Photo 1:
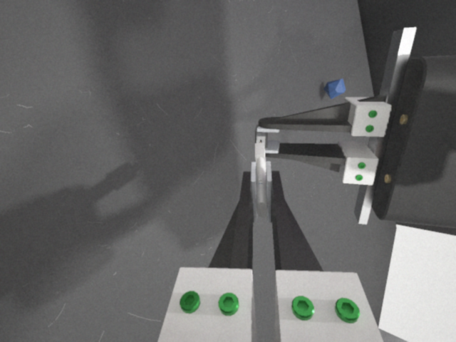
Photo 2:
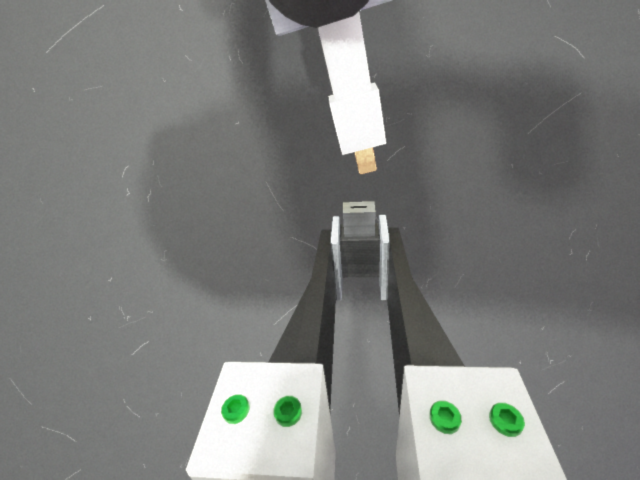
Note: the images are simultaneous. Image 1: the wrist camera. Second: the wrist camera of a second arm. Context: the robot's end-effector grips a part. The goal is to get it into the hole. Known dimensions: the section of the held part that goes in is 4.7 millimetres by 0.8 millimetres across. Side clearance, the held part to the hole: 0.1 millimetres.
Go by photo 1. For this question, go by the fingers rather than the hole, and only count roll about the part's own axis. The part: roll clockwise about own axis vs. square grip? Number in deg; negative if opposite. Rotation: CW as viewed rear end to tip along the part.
-4

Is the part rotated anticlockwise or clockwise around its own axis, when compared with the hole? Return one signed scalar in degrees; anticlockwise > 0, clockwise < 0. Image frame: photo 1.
+6

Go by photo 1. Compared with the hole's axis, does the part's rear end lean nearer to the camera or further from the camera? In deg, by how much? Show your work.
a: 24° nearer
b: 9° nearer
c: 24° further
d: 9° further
If it were straight, the part would be seen about 18° from end-on
It's seen about 27° from end-on
Its rear end leans 27 - 18 = 9° further from the camera, so its tip points nearer to the camera
So: d

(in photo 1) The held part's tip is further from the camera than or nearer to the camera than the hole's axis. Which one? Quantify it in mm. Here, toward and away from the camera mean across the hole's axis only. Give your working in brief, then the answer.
Photo 1: tip at (260, 145), hole at (260, 143)
Photo 2: tip at (367, 171), hole at (358, 207)
Let g be the gap along the axis, d the offset away from photo 1's camera, and s the offset to the right in photo 1
s ≈ -0.3 mm
In photo 1 it looks 1.0 mm out along the axis: 0.31 g + 0.95 d = 1.0
In photo 2 it looks 9.4 mm out along the axis: 0.82 g + 0.06 d - 0.57 s = 9.4
Solving: g = 11.5 mm, d = -2.7 mm
So: Nearer, 2.7 mm
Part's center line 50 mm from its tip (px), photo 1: (261, 201)
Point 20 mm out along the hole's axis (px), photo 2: (357, 142)
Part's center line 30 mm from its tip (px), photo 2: (344, 50)
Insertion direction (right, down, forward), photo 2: [0.10, 0.76, 0.65]
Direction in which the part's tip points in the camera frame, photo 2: [0.26, 0.71, 0.66]
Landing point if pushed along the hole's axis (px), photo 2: (368, 206)
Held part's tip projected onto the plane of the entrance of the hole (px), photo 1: (260, 139)
